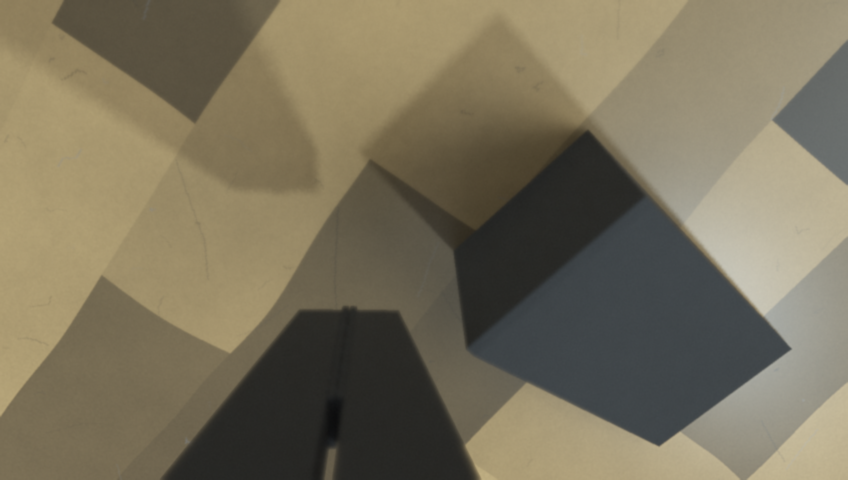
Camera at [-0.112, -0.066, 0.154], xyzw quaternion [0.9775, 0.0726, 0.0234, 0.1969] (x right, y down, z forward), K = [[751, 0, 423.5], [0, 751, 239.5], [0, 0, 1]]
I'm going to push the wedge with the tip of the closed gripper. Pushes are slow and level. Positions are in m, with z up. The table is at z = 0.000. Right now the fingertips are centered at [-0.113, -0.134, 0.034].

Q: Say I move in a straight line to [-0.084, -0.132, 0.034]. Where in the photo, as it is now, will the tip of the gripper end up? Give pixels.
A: [506, 338]

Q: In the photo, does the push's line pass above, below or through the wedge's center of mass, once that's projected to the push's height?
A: Through it

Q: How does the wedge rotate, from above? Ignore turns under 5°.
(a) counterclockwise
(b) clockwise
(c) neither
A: c

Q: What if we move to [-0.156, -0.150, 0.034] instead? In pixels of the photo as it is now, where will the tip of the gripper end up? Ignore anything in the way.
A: [110, 373]

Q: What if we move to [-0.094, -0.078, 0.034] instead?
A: [513, 28]

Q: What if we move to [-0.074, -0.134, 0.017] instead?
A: [545, 311]
